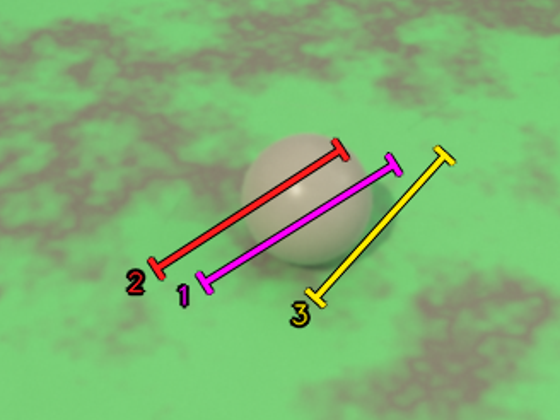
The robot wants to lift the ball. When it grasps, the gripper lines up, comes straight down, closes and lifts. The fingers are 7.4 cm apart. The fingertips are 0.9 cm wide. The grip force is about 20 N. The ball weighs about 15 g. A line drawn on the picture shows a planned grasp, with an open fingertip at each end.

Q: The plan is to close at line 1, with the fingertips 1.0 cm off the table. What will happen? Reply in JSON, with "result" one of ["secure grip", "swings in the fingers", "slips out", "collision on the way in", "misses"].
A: {"result": "secure grip"}
